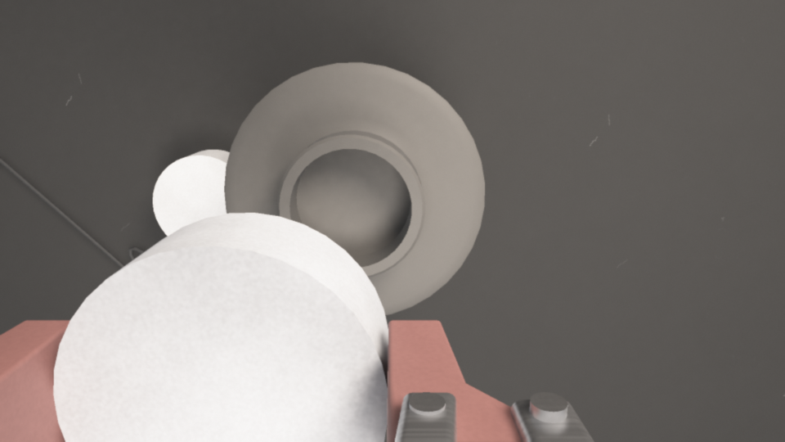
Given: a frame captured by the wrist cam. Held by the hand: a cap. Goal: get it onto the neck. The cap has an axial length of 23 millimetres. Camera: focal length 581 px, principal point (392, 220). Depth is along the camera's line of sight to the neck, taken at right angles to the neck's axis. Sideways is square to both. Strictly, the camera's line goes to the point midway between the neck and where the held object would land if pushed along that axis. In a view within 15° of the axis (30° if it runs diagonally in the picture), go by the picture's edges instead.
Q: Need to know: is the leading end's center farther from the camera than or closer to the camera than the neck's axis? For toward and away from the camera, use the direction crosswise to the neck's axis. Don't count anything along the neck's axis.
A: Farther
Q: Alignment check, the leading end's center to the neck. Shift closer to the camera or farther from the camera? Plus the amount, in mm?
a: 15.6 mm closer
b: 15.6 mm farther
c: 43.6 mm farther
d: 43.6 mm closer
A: a
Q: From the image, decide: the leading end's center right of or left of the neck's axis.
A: Left
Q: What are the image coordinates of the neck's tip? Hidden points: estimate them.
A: (350, 209)
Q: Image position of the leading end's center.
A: (253, 344)
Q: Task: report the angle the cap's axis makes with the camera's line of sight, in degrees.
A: 29.0
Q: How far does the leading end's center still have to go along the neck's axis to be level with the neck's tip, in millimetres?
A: Can't tell exactly when looking along the axis: probably 67 to 88 mm. A look from the side would settle it.
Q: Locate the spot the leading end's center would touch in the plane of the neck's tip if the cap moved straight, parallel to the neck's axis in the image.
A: (307, 240)
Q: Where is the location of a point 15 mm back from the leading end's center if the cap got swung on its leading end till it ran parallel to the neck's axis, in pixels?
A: (234, 381)
